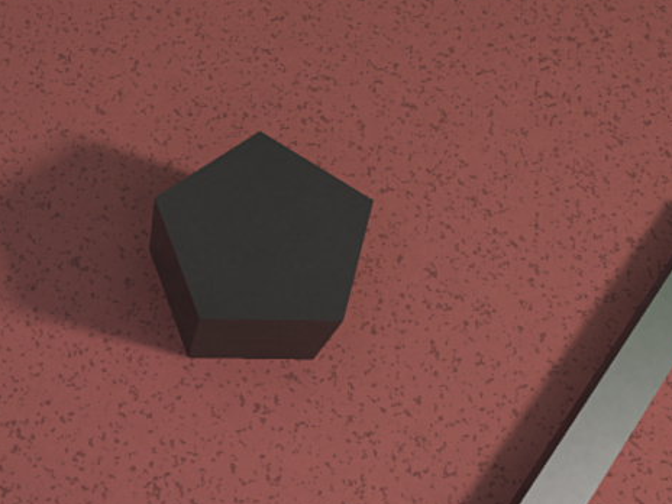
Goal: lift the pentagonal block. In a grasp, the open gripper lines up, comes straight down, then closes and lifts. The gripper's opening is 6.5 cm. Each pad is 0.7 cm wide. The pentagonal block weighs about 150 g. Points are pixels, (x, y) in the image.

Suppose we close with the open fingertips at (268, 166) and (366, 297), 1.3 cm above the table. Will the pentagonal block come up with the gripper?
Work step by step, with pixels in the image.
Way in: clear.
The fingers overlap it by 3.1 cm from their tips.
They meet a corner or a slope.
That's too steep for friction to hold.
Answer: No.
